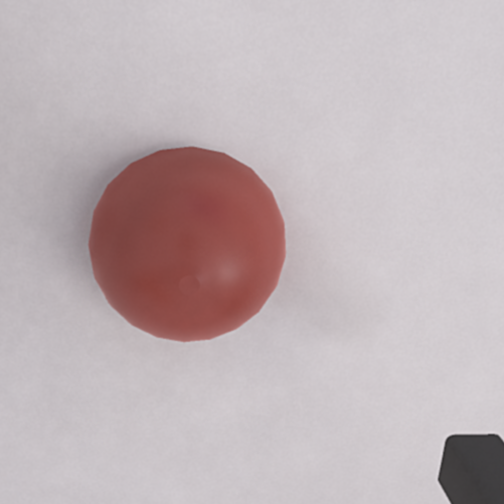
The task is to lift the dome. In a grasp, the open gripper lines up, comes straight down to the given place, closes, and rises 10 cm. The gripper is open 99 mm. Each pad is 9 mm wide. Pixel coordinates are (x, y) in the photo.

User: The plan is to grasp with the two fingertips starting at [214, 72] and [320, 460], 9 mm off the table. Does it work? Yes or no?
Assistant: No
